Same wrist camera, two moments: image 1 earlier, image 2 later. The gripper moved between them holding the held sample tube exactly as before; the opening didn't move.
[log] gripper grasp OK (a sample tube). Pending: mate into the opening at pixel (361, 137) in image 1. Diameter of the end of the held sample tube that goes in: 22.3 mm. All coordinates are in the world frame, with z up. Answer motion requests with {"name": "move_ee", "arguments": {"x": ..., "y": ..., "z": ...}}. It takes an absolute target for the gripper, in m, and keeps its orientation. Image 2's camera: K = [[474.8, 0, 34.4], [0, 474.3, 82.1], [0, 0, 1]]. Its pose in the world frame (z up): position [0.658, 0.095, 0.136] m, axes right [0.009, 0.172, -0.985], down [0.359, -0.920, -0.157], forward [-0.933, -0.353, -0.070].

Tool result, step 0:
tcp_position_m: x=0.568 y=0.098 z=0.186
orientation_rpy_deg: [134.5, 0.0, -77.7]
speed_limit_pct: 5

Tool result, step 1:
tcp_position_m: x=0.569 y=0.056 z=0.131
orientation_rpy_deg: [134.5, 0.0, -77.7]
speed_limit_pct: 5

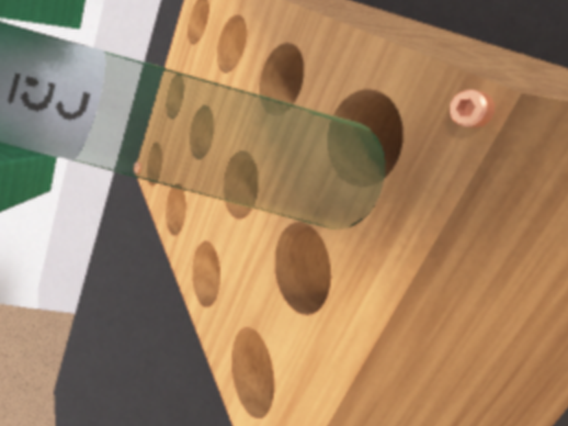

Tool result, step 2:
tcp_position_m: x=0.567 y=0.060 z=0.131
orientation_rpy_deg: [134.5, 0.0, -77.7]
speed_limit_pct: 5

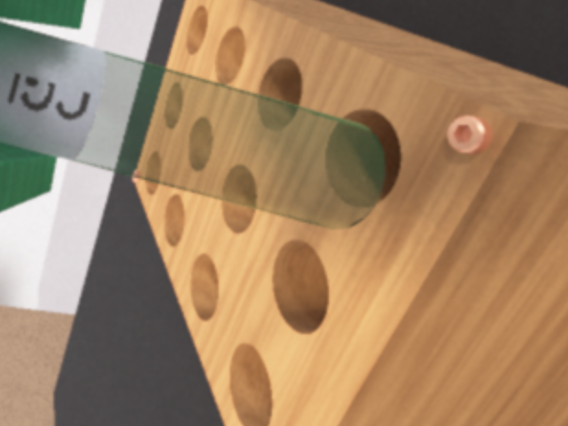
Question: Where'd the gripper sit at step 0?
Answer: x=0.568 y=0.098 z=0.186
